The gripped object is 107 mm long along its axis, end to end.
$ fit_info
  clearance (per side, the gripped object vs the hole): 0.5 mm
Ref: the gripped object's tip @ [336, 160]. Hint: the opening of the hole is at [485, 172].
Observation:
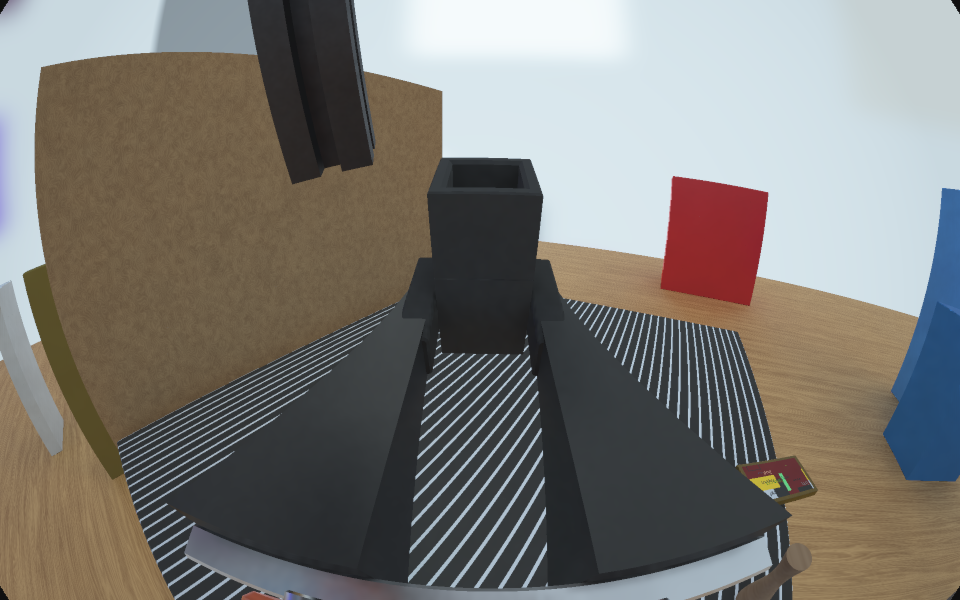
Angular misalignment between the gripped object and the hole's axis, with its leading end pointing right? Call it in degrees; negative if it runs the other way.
3
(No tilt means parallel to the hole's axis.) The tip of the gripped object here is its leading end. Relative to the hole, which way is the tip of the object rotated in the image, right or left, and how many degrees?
Right, 3 degrees
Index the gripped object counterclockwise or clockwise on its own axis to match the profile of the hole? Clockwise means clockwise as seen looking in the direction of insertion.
Clockwise
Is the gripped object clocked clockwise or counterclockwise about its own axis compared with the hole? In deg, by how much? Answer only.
Counterclockwise, 14 degrees
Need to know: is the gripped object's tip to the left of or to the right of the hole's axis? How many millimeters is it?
Left, 30 mm
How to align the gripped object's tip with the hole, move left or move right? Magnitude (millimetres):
Right, 30 mm
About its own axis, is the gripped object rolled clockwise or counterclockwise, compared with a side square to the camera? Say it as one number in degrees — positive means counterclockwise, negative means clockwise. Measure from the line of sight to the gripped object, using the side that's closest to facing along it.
-12
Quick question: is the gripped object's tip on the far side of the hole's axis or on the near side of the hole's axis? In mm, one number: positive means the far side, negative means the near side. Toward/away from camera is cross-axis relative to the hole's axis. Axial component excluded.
-6
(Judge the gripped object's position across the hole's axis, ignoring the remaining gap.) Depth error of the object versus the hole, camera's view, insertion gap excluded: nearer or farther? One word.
nearer
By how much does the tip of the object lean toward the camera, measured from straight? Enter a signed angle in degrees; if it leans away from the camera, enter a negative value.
-2°
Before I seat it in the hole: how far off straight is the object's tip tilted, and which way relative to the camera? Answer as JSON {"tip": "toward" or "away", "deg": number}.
{"tip": "away", "deg": 2}
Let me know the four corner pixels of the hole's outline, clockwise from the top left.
[452, 161], [519, 162], [525, 187], [445, 185]
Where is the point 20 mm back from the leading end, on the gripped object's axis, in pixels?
[315, 60]
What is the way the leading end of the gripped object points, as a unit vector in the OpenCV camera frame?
[0.05, 0.72, 0.69]
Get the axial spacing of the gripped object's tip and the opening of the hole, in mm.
8 mm
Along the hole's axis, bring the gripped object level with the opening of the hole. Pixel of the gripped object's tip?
[343, 197]
